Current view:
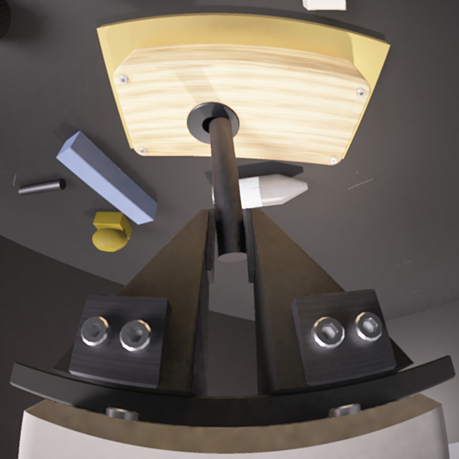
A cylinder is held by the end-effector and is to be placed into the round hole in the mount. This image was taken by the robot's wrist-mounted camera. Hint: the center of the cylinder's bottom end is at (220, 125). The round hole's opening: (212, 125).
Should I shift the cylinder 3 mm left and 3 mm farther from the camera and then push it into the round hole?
Not yet. Tilt the cylinder's rear end 8 deg left and 6 deg closer to the camera, pivoting on its leading end. Then make that move, and push it straight in.
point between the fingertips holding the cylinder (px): (230, 215)
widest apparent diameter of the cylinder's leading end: 22 px
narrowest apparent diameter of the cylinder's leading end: 16 px
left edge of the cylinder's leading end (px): (209, 125)
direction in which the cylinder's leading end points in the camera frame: [-0.09, -0.91, 0.40]
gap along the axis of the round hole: 3 mm
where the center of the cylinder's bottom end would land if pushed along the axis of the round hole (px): (220, 121)
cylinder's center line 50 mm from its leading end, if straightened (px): (210, 226)
